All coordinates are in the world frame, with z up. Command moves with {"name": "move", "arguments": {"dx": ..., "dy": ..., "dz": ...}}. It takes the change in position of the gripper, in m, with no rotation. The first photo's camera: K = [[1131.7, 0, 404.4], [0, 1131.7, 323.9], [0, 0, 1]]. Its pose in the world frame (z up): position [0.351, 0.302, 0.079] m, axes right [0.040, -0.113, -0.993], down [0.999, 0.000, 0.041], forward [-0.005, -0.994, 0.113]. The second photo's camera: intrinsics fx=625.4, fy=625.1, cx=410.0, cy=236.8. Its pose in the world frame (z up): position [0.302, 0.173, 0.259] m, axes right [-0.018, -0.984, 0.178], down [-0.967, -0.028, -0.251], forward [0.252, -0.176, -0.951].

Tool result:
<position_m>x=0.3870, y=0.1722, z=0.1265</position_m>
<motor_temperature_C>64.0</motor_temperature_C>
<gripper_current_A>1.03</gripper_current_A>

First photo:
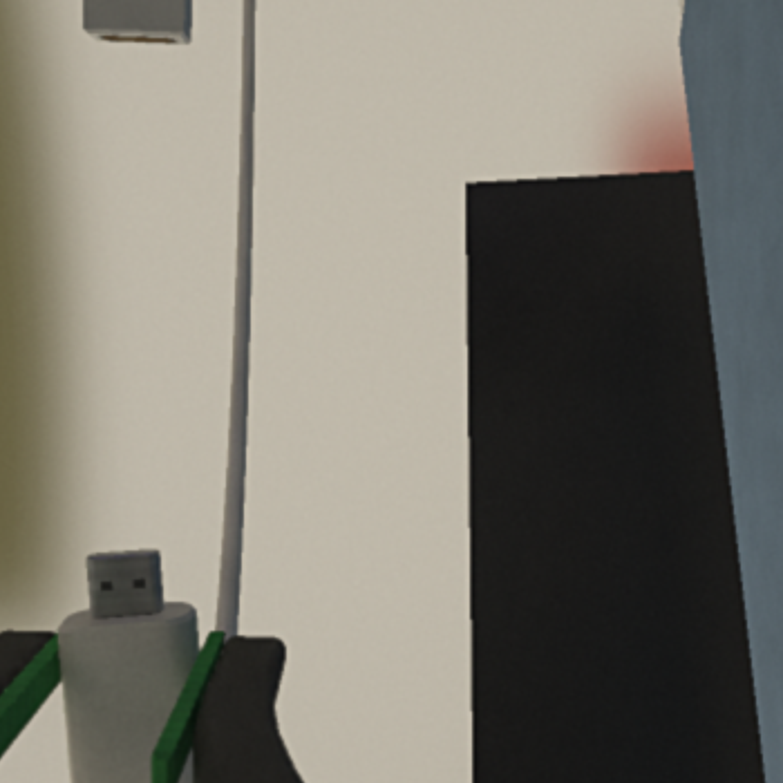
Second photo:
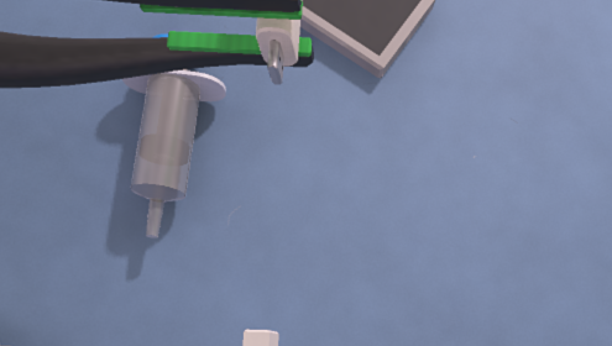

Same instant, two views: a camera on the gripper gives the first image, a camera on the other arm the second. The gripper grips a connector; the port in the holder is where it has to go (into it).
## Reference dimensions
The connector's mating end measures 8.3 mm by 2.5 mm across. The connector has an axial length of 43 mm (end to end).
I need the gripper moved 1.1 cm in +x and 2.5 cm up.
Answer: {"name": "move", "arguments": {"dx": 0.0110, "dy": 0.0000, "dz": 0.0250}}
